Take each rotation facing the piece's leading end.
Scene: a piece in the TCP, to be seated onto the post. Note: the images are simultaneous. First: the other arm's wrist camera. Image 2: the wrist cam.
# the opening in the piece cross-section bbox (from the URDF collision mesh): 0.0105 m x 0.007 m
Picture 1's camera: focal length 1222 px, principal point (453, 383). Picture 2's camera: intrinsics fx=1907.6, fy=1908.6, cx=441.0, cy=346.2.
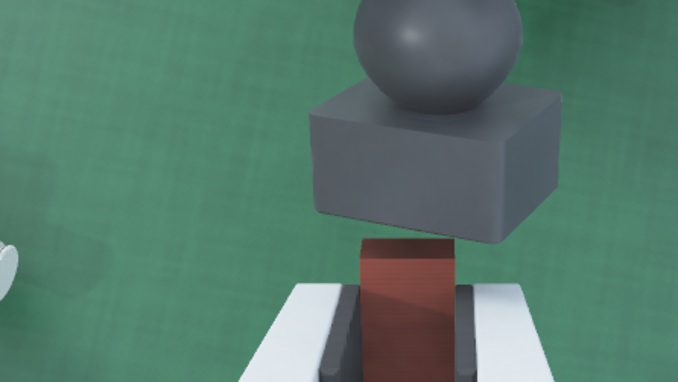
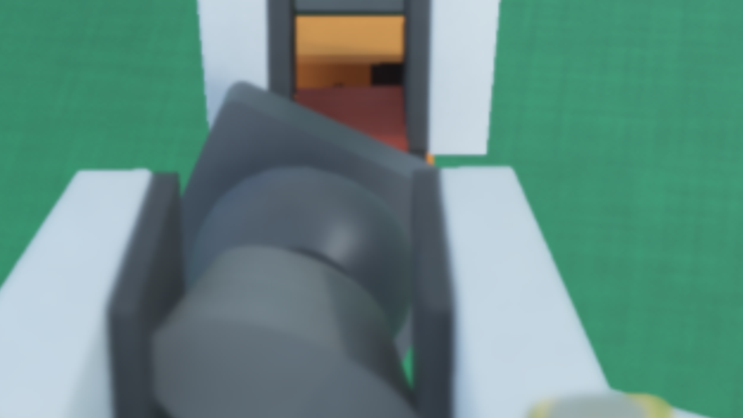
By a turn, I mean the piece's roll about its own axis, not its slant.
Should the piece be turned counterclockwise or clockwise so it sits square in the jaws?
clockwise
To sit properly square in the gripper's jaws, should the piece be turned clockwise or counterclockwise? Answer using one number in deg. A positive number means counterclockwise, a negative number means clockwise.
-25
